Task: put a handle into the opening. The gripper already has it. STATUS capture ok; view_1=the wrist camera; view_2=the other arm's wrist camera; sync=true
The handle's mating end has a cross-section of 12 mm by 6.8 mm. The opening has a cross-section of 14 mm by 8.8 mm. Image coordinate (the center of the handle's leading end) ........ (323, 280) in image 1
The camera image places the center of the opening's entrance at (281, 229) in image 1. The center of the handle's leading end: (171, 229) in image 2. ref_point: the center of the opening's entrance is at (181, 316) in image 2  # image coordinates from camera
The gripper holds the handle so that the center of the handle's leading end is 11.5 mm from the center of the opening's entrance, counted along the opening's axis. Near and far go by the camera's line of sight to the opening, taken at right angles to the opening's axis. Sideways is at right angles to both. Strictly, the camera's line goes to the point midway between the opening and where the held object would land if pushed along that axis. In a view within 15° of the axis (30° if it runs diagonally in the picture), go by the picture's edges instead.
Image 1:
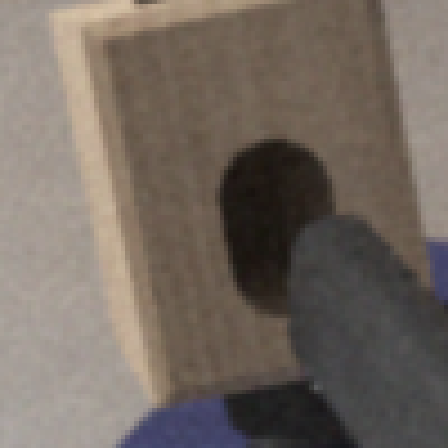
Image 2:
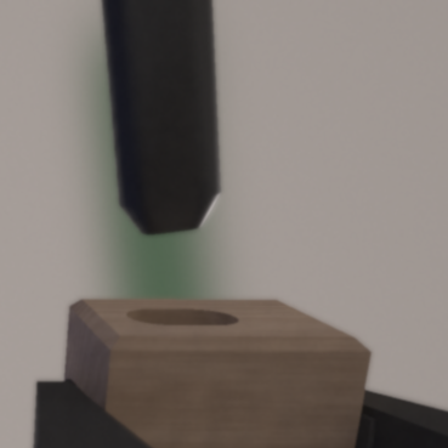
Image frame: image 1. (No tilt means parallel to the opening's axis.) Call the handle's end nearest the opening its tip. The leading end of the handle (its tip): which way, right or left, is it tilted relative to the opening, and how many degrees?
Left, 5°
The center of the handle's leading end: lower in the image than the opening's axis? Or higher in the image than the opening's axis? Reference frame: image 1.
lower
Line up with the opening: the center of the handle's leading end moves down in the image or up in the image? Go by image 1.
up
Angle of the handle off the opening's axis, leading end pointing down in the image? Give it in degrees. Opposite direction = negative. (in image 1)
-10
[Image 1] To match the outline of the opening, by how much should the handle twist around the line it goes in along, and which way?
Anticlockwise, 11°.
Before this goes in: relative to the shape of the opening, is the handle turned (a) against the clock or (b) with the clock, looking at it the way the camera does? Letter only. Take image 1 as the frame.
b
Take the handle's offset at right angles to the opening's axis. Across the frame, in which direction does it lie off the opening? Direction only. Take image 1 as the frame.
right
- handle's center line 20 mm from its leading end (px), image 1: (388, 361)
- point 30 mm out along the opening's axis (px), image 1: (340, 270)
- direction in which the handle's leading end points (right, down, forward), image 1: [-0.08, -0.35, 0.93]
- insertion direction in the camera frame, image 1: [0.00, -0.19, 0.98]
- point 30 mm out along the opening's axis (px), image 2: (209, 74)
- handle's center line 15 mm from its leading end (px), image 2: (163, 106)
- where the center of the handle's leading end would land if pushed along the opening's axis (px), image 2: (161, 318)
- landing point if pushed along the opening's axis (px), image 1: (301, 263)
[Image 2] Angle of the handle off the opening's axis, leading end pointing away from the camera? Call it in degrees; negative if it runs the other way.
6
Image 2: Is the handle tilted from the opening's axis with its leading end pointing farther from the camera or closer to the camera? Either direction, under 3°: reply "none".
farther
